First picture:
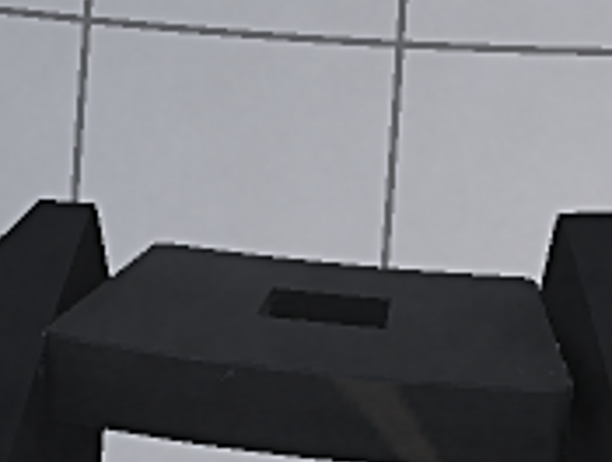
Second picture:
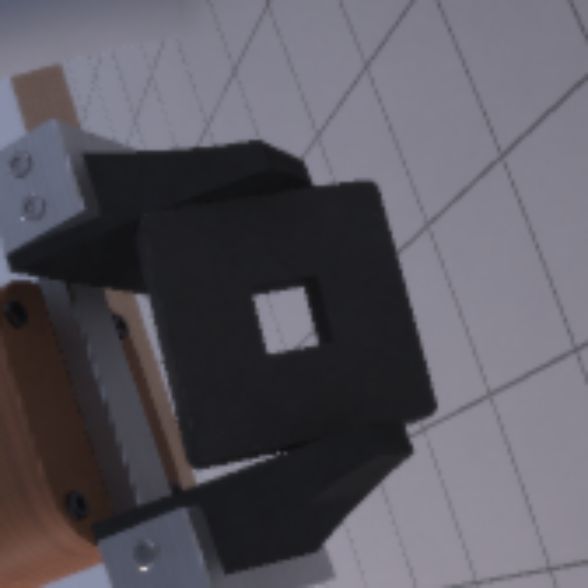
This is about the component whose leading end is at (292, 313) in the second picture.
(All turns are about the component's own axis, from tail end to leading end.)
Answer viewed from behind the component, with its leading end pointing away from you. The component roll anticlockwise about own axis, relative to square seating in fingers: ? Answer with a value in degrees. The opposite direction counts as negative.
5
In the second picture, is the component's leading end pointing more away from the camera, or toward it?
toward
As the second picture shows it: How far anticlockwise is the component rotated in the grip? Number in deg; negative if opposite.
-5
